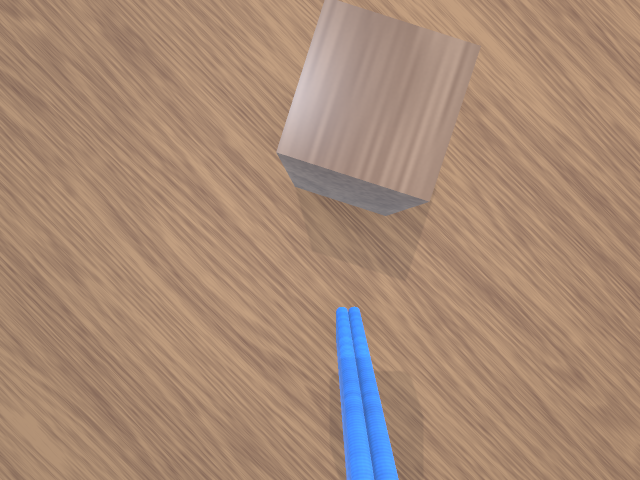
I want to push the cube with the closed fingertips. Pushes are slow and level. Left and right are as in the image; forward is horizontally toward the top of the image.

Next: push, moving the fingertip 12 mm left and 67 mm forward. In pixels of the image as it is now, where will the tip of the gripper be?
[318, 162]

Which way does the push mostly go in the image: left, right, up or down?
up

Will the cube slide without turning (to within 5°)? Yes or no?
No
